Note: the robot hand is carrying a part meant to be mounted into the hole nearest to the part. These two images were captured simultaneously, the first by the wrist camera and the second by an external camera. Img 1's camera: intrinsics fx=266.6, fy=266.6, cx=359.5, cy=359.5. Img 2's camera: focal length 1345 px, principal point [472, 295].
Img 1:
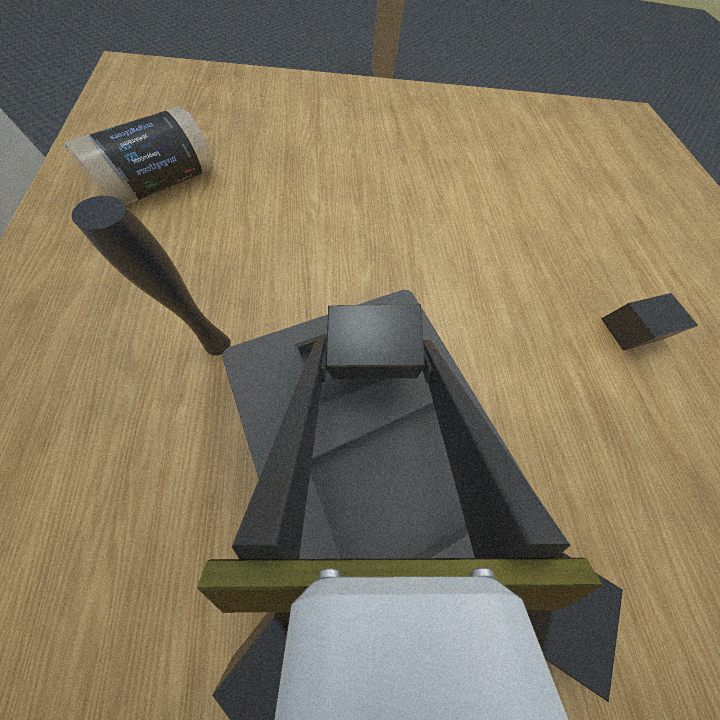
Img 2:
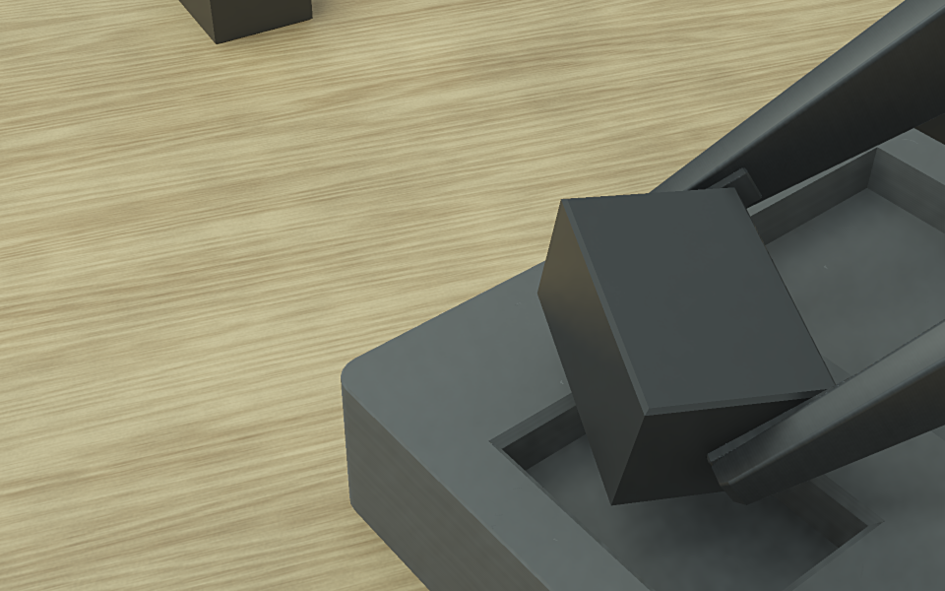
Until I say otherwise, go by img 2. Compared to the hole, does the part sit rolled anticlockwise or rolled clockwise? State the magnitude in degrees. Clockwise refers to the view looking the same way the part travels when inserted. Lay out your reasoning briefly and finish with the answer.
Across its leading end, its midline runs from [574, 395] to [739, 377]
Matched to the hole, that would run from [593, 424] to [719, 350]
So it's rolled about 25° clockwise
Answer: 25 deg clockwise
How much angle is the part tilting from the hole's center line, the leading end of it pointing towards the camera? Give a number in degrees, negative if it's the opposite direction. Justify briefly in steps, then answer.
Leading end at [658, 386]
20 mm back along its center line: [682, 322]
If it were straight, that would be at [668, 313]
The difference has a component of 5.7 px nearer to the camera
At about 3.39 px/mm, that's 5.7 / 3.39 = 1.7 mm
Its rear end leans asin(1.7 / 20) = 5° that way, so its leading end points further from the camera
Answer: -5
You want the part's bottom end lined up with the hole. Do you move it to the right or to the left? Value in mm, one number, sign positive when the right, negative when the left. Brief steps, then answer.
Leading end at [658, 386], hole at [681, 479]
Gap along the axis ≈ 11.6 mm
Pushed straight in, it lands at [652, 425]
Its miss has a component of 36.2 px to the left
Scale that way ≈ 4.92 px/mm
Offset = 36.2 / 4.92 = 7.4 mm
Answer: 7.4
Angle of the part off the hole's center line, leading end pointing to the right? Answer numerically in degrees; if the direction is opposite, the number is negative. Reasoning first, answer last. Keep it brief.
Leading end at [658, 386]
20 mm back along its center line: [682, 322]
If it were straight, that would be at [668, 313]
The difference has a component of 15.2 px to the right
At about 5.21 px/mm, that's 15.2 / 5.21 = 2.9 mm
Its rear end leans asin(2.9 / 20) = 8° that way, so its leading end points to the left
Answer: -8
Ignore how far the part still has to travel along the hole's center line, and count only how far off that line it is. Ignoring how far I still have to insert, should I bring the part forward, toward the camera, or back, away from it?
I should bring it forward.
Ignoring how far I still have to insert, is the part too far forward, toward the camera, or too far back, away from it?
It's too far back.
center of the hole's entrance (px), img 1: [349, 357]
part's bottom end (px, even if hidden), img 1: [373, 351]
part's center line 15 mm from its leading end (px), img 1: [374, 343]
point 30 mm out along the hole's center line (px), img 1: [352, 338]
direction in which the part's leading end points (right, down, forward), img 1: [0.04, 0.29, 0.96]
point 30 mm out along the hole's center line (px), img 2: [699, 372]
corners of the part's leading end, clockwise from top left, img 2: [541, 298], [697, 285], [786, 481], [613, 503]
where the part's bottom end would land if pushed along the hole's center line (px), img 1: [371, 358]
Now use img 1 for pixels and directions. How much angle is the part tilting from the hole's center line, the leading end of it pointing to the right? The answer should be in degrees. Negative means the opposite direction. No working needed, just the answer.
7
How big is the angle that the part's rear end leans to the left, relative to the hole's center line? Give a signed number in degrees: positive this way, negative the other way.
7
